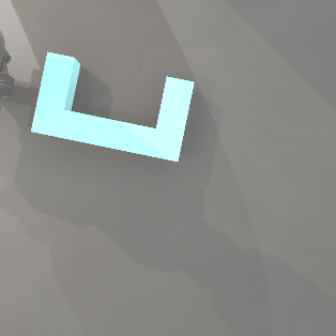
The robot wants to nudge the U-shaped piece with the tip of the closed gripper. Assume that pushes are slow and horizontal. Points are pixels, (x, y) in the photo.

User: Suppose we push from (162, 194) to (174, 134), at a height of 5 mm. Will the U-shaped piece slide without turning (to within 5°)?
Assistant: No
